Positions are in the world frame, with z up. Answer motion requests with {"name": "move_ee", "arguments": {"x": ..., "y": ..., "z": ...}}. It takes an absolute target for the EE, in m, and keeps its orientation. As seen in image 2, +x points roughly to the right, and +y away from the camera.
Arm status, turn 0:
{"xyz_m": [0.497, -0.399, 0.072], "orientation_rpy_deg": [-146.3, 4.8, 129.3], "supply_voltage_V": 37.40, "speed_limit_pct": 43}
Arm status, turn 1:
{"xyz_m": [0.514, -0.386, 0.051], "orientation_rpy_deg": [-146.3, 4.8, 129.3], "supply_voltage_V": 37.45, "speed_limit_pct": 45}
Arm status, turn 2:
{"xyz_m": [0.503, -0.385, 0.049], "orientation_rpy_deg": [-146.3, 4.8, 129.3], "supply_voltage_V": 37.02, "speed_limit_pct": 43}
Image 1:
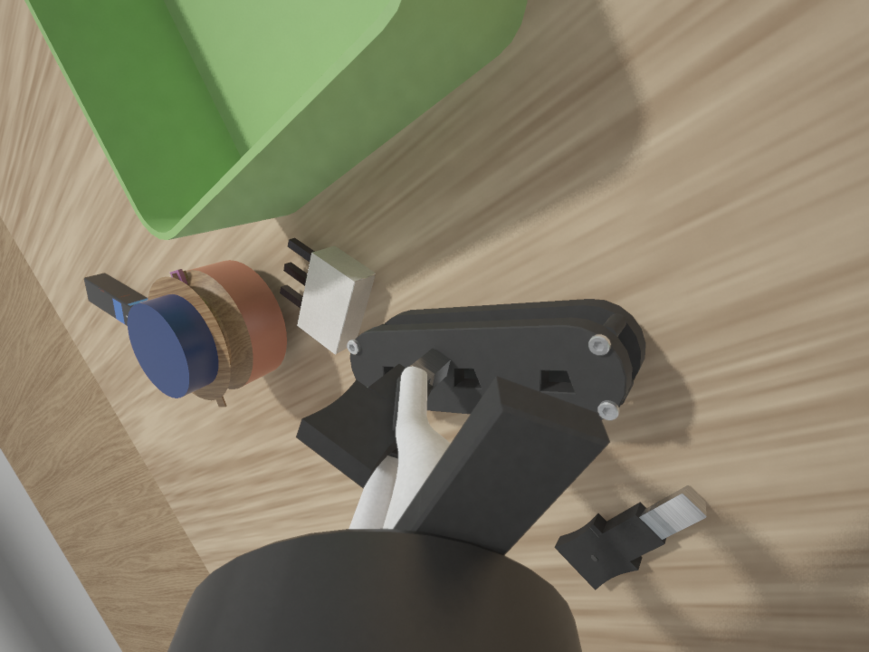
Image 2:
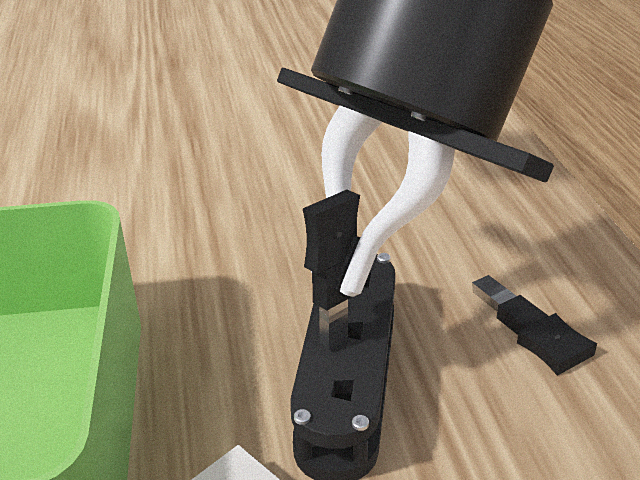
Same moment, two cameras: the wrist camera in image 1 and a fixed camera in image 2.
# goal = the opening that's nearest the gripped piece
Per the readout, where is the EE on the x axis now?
0.503
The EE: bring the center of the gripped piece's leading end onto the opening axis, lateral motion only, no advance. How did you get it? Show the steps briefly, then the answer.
Now at [0.503, -0.385, 0.049]
Move by [0.008, 0.007, 0.000]
x: 0.503 + 0.008 = 0.511
y: -0.385 + 0.007 = -0.378
z: 0.049 + 0.000 = 0.049
=> {"name": "move_ee", "arguments": {"x": 0.511, "y": -0.378, "z": 0.049}}
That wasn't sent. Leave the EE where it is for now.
{"name": "move_ee", "arguments": {"x": 0.503, "y": -0.385, "z": 0.049}}
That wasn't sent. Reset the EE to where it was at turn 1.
{"name": "move_ee", "arguments": {"x": 0.514, "y": -0.386, "z": 0.051}}
